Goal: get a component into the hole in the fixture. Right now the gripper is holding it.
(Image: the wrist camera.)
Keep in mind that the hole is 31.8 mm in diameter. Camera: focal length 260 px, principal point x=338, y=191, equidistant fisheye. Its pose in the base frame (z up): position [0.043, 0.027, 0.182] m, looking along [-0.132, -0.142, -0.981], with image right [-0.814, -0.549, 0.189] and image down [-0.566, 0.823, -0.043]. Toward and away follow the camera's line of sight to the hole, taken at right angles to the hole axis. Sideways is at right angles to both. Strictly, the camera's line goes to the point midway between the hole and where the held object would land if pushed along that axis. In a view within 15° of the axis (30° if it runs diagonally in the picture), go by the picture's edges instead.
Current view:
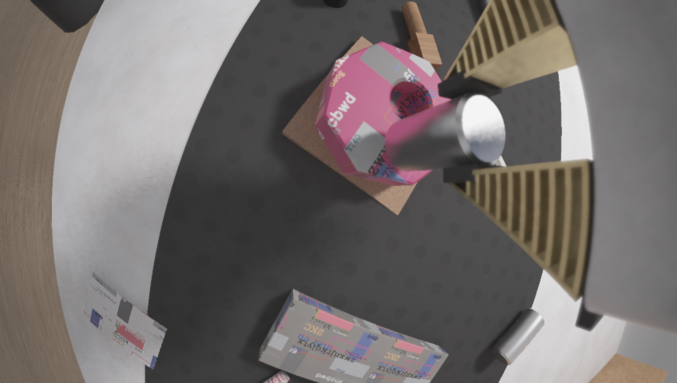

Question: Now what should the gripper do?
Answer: Swing the component's tail end 3 degrees up in the image, pivoting on its tip. Shift the component 24.2 mm up in the image and 27.9 mm farther from the camera. Then slide it straight in.
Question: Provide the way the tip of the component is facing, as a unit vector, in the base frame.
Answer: [0.13, 0.00, -0.99]
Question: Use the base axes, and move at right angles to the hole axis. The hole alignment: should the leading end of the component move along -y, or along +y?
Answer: -y
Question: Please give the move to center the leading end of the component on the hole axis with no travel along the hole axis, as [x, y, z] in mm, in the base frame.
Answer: [8.6, -35.9, 0.7]
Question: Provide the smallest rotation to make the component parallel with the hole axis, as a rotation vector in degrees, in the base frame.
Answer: [0, 3, 0]
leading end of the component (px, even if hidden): x=406, y=145
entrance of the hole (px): x=411, y=101
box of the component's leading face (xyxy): [386, 123, 424, 168]
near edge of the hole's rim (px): x=394, y=108
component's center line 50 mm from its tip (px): x=464, y=132
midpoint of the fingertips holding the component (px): x=458, y=133
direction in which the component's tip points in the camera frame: [-0.29, -0.03, 0.96]
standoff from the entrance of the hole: 12.3 mm
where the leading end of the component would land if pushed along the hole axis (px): x=396, y=148
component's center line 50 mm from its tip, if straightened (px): x=460, y=128
